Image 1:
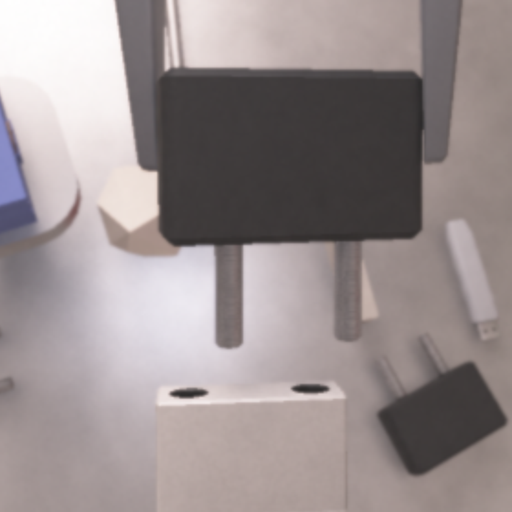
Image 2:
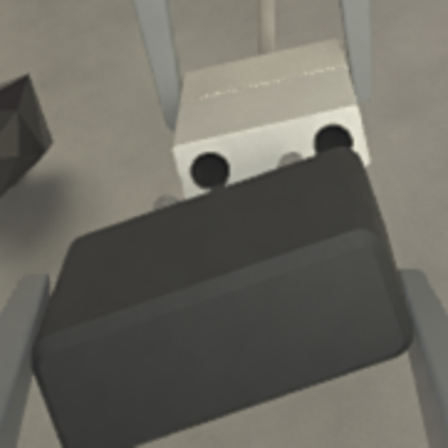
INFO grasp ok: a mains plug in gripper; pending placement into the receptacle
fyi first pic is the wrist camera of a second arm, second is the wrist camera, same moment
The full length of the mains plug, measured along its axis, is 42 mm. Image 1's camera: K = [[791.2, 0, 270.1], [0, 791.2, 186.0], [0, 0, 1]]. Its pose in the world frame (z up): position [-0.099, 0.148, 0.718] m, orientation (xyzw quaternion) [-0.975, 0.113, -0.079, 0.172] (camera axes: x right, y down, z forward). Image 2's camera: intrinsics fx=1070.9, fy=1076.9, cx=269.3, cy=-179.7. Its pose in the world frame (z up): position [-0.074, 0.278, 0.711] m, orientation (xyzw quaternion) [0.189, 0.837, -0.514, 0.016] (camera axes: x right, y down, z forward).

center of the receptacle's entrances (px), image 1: (250, 390)
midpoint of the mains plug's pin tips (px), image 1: (289, 342)
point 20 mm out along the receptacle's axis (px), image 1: (248, 262)
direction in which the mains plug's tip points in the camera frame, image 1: [0.01, 1.00, 0.05]
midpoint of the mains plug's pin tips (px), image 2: (230, 186)
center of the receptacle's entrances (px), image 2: (271, 157)
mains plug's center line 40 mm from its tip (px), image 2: (222, 343)
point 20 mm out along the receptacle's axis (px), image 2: (275, 223)
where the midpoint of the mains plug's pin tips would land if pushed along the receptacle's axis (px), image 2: (230, 163)
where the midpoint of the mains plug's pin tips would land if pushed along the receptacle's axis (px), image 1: (290, 390)
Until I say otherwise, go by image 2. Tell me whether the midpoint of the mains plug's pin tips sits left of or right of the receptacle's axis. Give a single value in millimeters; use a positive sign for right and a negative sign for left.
-6.2
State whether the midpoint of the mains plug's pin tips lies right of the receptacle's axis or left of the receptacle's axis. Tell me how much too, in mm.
left, 6.2 mm
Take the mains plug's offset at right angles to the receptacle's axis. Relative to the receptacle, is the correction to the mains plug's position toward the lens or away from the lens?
Toward the lens
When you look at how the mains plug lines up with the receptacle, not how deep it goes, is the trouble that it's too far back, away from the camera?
Yes
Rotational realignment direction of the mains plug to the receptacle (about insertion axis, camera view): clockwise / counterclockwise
clockwise
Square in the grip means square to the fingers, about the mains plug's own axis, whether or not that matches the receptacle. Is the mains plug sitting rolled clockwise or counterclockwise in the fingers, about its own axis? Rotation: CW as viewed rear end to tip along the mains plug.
counterclockwise
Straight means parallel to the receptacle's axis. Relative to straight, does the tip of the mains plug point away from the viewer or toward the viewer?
away
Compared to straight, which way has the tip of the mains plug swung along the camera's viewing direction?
Away from the camera
